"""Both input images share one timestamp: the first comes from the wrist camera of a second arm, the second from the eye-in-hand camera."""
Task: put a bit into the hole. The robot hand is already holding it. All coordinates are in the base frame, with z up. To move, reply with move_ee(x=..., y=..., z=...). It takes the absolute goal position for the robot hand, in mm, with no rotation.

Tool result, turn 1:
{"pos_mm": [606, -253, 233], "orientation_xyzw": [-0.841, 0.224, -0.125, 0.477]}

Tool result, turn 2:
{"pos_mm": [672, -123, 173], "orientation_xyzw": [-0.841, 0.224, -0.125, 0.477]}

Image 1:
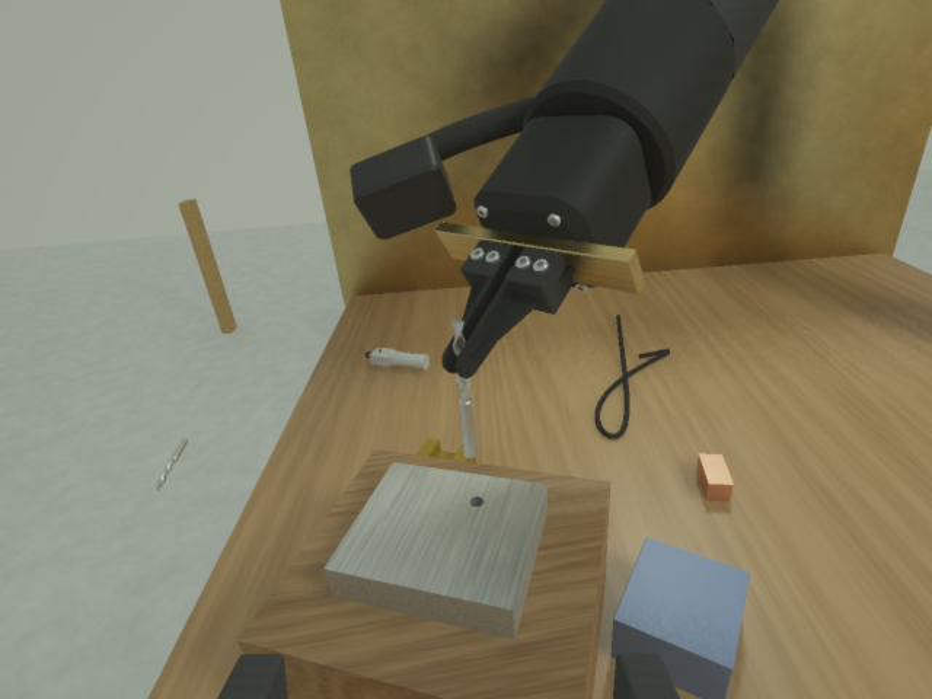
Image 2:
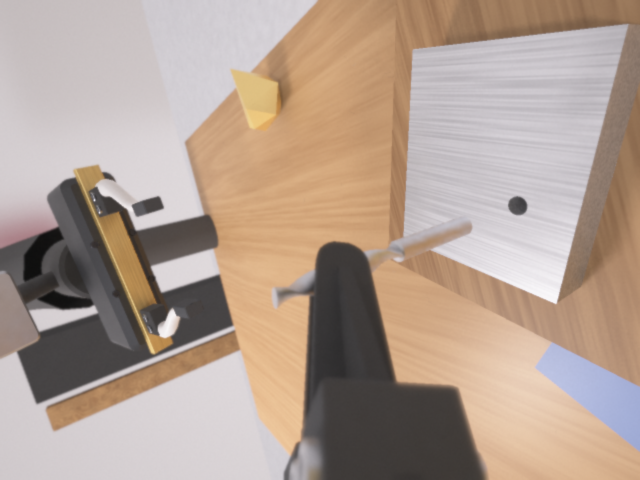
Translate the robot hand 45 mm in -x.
move_ee(x=627, y=-123, z=173)

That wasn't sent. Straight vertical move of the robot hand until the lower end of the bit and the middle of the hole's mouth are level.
move_ee(x=672, y=-123, z=147)

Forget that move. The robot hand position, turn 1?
[606, -253, 233]

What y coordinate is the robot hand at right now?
-123 mm
